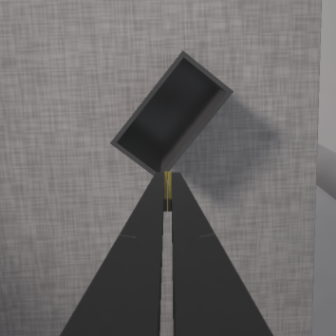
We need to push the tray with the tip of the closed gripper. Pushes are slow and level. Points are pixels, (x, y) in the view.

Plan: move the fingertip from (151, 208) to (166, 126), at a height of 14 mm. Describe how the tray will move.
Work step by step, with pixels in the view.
In the view, it goes mostly up.
The center of mass is at (171, 111).
The push's line passes through the center of mass.
Pushing up, through the center of mass, slides it with almost no turn.
Answer: It slides along with almost no turn.
